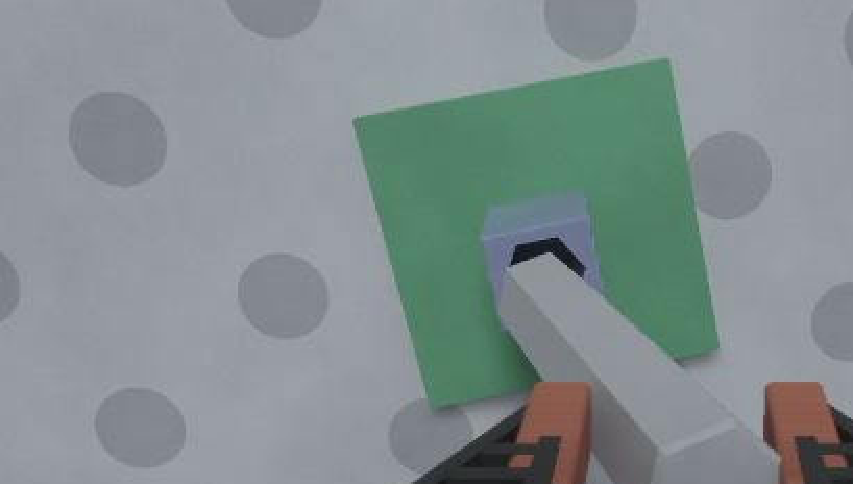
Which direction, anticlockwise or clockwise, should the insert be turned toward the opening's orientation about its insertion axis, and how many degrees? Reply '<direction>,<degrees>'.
clockwise,7
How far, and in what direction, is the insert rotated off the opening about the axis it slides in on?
7 degrees counterclockwise
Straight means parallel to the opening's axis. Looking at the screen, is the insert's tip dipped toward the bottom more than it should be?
Yes
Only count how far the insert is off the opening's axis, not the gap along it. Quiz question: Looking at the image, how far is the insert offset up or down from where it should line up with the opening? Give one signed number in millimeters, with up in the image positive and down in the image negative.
+2.5 mm
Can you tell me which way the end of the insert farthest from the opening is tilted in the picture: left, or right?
Right
